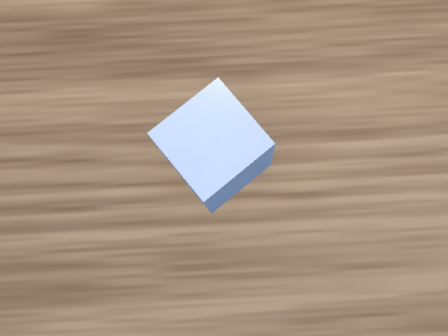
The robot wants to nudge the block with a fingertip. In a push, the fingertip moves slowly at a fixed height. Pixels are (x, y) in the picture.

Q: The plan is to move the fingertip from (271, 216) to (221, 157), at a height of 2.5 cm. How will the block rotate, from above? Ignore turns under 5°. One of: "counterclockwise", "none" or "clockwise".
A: none
